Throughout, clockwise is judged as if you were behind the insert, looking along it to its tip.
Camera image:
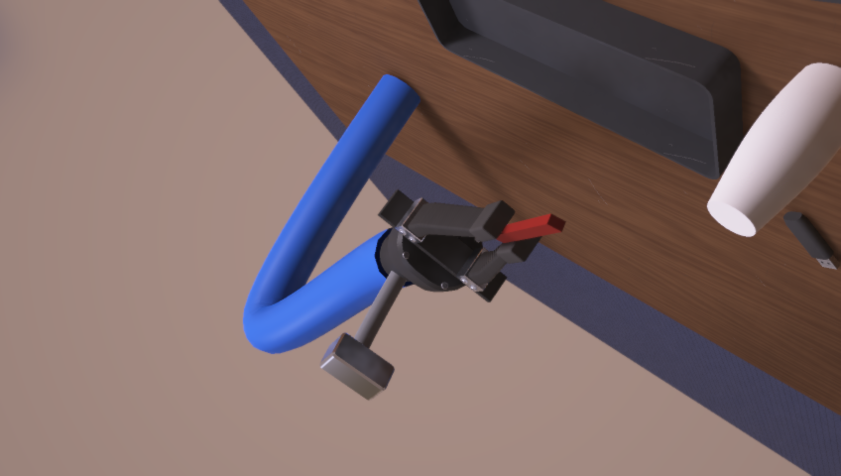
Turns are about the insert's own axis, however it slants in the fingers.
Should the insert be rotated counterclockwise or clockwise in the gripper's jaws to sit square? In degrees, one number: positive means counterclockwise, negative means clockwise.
12
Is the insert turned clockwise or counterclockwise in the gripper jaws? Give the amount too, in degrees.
Clockwise, 12 deg
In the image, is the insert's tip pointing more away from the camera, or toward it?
Toward
